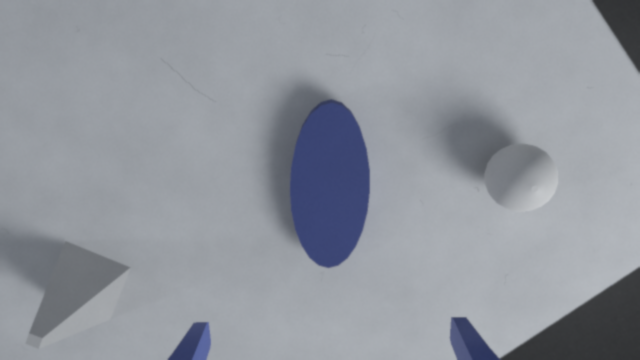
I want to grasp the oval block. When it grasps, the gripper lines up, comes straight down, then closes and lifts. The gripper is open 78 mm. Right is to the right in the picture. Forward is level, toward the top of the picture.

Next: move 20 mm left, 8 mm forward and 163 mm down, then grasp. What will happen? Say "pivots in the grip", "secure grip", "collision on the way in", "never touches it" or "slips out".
collision on the way in

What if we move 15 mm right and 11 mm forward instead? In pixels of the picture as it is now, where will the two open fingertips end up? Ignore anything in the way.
(254, 302) and (500, 297)

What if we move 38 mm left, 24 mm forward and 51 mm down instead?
(142, 205) and (331, 201)

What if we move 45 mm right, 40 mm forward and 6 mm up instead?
(350, 226) and (625, 220)
